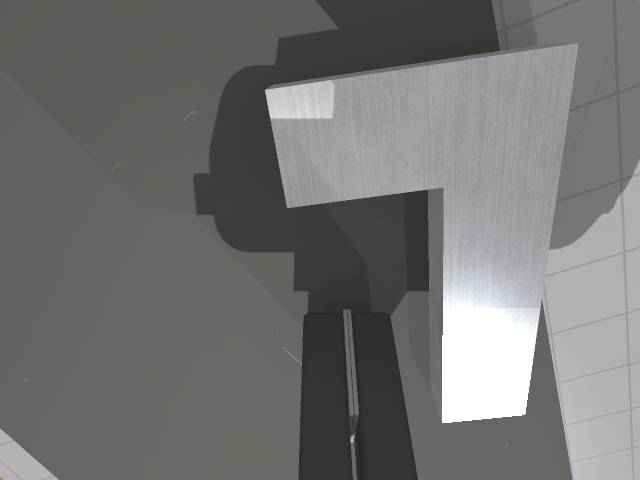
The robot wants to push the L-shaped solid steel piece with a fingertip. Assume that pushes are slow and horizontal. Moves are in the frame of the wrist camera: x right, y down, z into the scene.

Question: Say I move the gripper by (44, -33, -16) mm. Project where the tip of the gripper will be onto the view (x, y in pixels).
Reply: (497, 226)

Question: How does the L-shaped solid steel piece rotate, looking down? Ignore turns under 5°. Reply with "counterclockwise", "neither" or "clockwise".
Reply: counterclockwise

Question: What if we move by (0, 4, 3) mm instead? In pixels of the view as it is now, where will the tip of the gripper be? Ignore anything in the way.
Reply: (344, 336)

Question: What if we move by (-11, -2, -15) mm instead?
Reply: (310, 333)

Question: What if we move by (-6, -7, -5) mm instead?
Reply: (327, 308)
